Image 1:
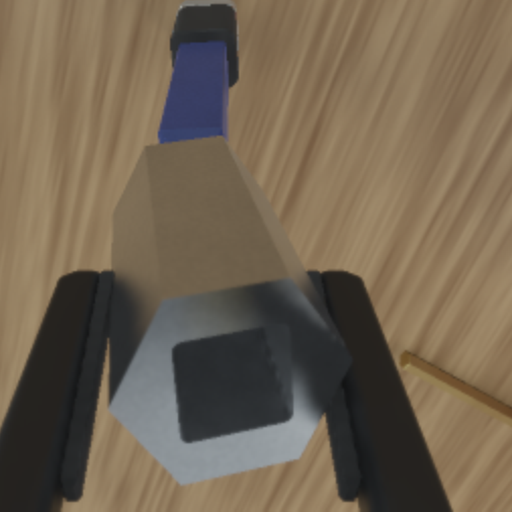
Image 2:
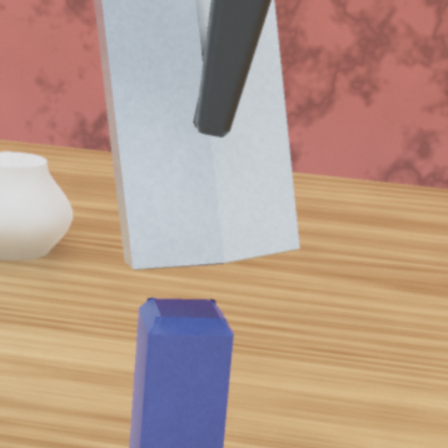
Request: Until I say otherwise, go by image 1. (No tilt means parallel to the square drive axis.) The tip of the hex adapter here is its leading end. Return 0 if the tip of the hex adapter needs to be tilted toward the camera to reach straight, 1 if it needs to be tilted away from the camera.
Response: 0
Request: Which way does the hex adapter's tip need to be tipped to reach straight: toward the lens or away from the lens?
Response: Toward the lens, by 11°.
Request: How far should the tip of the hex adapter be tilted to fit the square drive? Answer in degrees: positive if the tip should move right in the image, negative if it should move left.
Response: +10°
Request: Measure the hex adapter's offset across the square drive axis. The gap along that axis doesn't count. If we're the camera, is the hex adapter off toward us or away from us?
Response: away from us
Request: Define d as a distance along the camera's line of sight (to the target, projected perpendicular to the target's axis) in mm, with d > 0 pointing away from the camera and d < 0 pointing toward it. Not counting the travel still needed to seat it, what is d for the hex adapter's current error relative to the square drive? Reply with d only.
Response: 2.8
